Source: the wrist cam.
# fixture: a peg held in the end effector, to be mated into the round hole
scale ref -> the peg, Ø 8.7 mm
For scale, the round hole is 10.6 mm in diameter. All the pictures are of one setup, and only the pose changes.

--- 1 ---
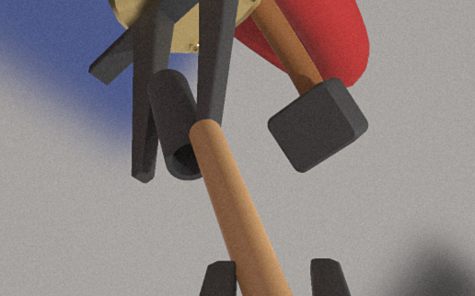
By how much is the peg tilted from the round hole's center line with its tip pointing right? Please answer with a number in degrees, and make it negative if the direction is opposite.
0
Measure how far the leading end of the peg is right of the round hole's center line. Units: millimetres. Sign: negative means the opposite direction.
6.1
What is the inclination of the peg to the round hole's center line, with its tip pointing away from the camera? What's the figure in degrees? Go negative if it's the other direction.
0
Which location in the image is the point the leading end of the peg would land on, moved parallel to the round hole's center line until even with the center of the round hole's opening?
(204, 130)
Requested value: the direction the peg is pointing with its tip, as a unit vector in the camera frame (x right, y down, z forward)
[-0.27, -0.61, 0.74]

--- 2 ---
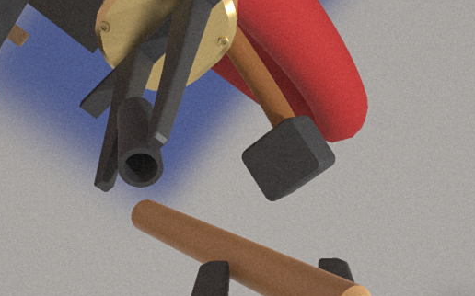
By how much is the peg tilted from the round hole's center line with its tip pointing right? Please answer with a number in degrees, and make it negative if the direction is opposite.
-23
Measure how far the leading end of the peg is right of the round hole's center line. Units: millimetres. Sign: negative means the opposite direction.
0.0
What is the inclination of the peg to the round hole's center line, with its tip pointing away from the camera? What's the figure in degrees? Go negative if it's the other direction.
18
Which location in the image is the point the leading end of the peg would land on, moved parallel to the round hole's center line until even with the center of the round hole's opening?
(140, 166)
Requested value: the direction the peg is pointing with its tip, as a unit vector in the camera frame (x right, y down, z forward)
[-0.59, -0.19, 0.79]

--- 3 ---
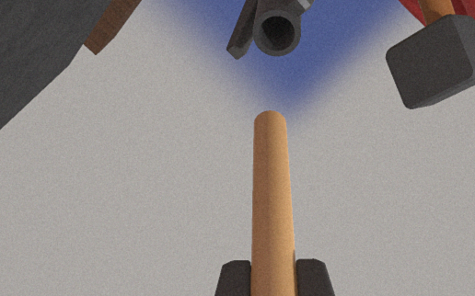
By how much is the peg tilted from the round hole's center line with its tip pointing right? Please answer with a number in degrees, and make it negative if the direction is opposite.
-4
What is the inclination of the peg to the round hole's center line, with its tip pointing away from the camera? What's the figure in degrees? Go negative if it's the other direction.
0
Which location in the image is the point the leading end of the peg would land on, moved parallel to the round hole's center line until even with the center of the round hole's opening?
(274, 73)
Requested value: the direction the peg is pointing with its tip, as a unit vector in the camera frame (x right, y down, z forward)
[0.00, -0.66, 0.75]

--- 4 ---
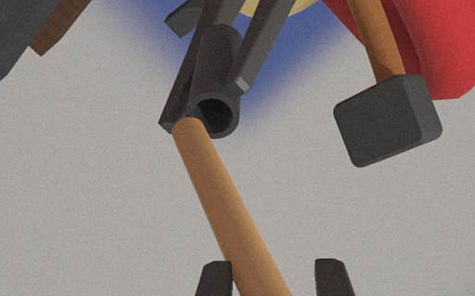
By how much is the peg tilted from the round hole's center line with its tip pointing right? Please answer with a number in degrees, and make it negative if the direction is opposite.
-19
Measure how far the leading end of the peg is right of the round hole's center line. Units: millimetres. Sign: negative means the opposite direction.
-6.1
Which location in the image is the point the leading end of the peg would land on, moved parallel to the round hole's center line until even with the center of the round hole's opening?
(187, 126)
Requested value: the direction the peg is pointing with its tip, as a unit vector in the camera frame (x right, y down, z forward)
[-0.34, -0.62, 0.71]

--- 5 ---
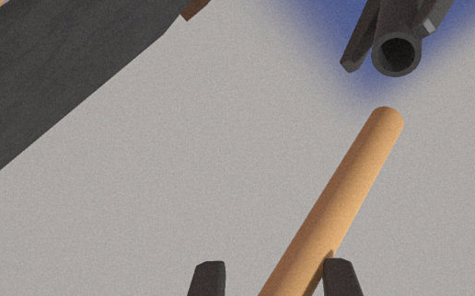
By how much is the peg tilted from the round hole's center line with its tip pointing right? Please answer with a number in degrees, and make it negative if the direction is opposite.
14
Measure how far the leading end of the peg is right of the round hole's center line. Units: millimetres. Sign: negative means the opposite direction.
0.0
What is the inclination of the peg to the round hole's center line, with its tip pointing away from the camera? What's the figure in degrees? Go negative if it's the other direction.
-2
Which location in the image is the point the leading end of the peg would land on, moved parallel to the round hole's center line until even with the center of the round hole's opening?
(394, 64)
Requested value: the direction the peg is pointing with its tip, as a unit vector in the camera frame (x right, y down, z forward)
[0.47, -0.65, 0.60]

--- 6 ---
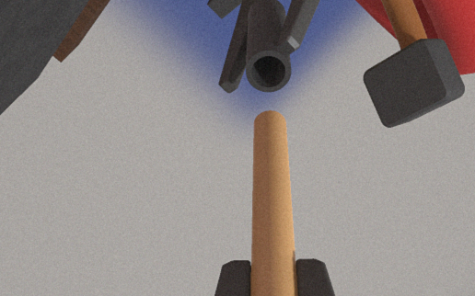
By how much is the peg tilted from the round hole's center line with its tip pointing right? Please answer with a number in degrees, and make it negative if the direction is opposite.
0
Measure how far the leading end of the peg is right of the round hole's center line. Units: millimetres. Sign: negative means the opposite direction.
0.0
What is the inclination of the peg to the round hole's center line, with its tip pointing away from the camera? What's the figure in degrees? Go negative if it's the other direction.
0
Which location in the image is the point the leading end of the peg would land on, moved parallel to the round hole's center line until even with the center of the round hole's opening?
(268, 72)
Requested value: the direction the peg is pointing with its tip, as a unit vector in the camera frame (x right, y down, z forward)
[0.00, -0.66, 0.75]
